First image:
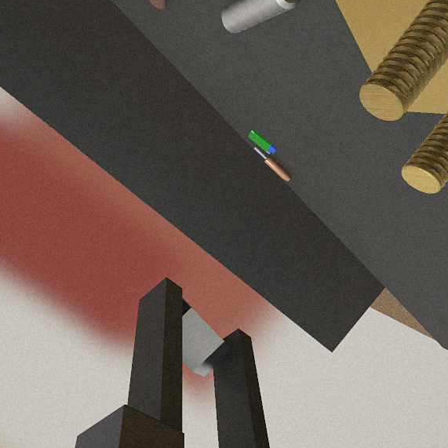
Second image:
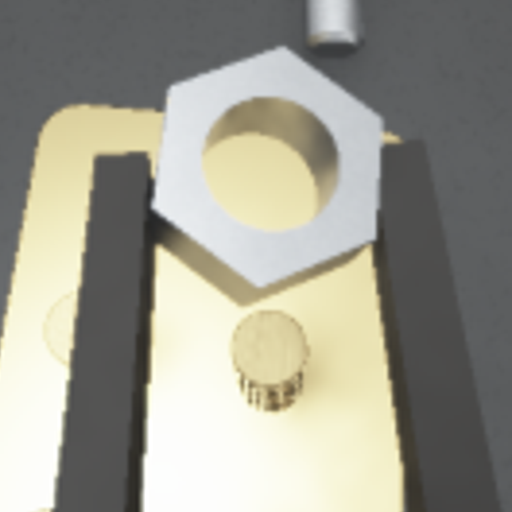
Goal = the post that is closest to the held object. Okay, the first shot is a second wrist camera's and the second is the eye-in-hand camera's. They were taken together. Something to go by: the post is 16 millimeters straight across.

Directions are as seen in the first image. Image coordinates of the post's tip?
[379, 104]
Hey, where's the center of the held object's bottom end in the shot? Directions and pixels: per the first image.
[203, 318]
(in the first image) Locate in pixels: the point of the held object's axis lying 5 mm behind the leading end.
[192, 329]
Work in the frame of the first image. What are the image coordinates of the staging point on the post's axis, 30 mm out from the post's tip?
[318, 181]
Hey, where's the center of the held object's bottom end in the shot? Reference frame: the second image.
[253, 194]
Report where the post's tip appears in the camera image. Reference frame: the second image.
[269, 347]
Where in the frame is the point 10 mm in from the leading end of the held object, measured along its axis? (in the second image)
[266, 171]
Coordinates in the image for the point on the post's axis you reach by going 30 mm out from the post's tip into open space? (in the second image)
[268, 320]
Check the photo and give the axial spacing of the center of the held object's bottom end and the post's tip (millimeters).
87.5 mm
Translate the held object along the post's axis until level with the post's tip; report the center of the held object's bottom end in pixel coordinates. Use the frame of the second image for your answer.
[261, 318]
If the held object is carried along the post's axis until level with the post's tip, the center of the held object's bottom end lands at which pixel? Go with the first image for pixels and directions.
[368, 108]
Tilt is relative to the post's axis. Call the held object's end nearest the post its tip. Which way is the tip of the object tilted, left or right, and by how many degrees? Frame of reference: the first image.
Right, 8 degrees
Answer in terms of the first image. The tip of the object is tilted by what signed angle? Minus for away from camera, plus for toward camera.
-6°
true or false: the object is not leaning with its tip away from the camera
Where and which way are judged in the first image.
false
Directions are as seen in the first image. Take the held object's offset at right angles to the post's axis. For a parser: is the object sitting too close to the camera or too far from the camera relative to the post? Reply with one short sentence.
It is too far from the camera.
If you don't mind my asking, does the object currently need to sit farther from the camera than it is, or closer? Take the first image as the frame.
closer
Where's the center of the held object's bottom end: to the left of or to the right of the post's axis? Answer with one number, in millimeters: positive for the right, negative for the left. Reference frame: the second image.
-1.4
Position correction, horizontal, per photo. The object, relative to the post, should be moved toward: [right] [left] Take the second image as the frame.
Right
